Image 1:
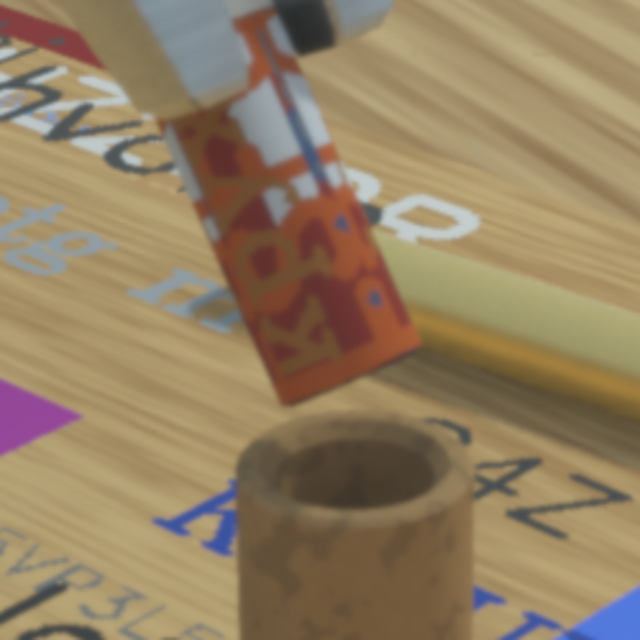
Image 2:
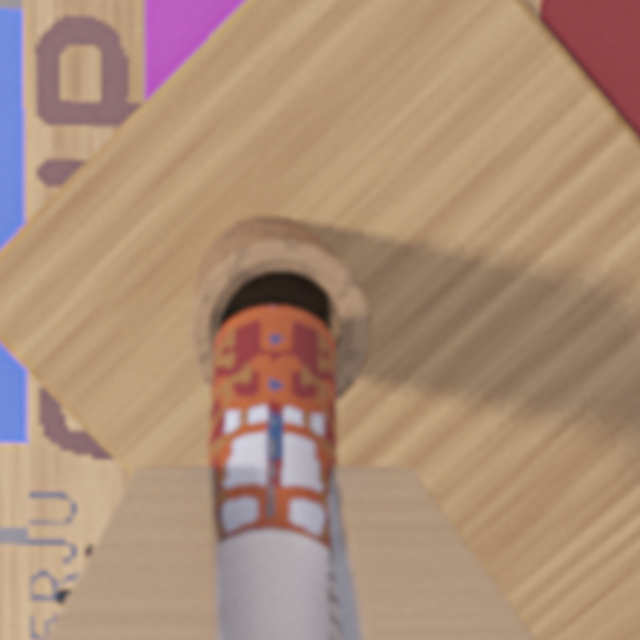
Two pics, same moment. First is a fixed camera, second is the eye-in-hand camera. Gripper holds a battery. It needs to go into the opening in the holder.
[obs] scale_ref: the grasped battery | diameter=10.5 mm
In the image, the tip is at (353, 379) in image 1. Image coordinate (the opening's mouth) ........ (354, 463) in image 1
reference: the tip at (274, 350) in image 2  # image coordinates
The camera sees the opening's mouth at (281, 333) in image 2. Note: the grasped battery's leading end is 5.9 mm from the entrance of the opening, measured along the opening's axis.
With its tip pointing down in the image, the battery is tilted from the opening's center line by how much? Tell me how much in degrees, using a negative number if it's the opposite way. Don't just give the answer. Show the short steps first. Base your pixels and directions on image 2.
Tip at (274, 350)
30 mm back along its center line: (269, 623)
If it were straight, that would be at (290, 412)
The difference has a component of 229.0 px down in the image
At about 13.72 px/mm, that's 229.0 / 13.72 = 16.7 mm
Its rear end leans asin(16.7 / 30) = 34° that way, so its tip points up in the image
Answer: -34

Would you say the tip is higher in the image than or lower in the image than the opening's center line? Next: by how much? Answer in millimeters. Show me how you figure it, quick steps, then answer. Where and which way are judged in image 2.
Tip at (274, 350), opening at (281, 333)
Gap along the axis ≈ 5.9 mm
Pushed straight in, it lands at (272, 341)
Its miss has a component of 8.3 px down in the image
Scale that way ≈ 11.15 px/mm
Offset = 8.3 / 11.15 = 0.7 mm
Answer: Lower, 0.7 mm

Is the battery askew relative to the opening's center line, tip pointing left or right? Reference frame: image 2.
Right
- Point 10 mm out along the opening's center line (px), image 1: (353, 332)
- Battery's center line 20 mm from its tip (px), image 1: (234, 110)
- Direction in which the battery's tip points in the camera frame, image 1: [0.40, 0.92, 0.00]
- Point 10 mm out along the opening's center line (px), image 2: (285, 348)
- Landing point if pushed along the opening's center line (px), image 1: (354, 455)
